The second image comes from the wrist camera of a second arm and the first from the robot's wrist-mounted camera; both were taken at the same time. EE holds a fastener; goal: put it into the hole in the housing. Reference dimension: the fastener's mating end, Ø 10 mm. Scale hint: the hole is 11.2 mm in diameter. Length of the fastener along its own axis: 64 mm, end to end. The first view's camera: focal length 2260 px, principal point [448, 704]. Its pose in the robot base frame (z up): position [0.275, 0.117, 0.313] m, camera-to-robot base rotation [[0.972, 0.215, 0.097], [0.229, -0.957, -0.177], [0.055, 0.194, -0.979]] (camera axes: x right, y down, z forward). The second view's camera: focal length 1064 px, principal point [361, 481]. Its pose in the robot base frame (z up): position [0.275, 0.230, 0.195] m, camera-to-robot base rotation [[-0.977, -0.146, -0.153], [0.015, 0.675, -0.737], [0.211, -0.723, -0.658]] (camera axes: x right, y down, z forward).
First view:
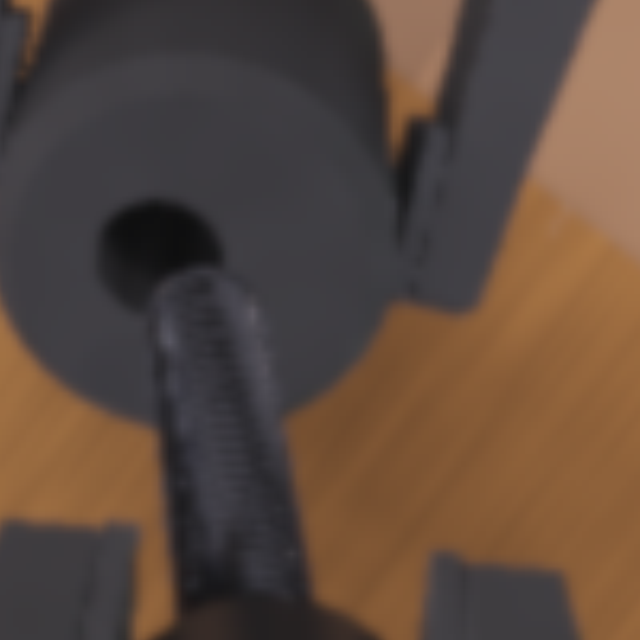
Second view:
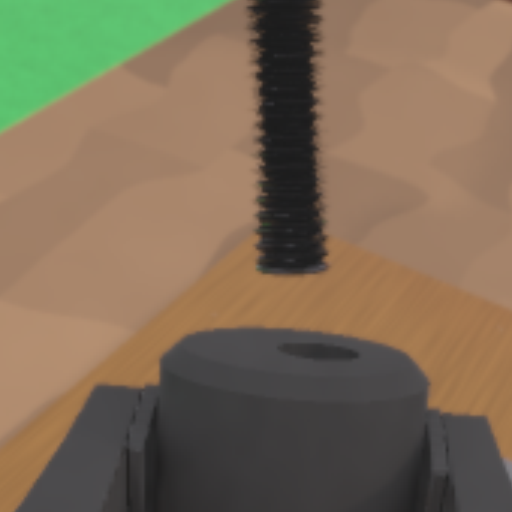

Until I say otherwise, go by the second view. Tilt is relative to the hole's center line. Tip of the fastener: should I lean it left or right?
Left.
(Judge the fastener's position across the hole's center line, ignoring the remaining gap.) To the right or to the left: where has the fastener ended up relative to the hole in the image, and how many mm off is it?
To the left, 4.3 mm
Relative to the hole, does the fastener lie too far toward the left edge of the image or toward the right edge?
It lies too far toward the left edge.
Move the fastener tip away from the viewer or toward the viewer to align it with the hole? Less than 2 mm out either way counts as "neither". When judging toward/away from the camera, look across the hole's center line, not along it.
neither
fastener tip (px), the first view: [204, 319]
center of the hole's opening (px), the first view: [159, 260]
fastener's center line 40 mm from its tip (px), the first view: [242, 587]
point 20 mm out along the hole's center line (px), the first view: [144, 369]
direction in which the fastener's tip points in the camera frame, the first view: [-0.15, -0.60, 0.79]
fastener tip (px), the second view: [292, 270]
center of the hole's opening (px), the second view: [318, 351]
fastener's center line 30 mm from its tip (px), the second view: [284, 18]
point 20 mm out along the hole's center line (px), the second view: [331, 197]
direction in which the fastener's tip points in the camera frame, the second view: [0.01, 0.95, 0.33]
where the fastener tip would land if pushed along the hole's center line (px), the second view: [286, 349]
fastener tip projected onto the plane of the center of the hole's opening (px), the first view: [209, 264]
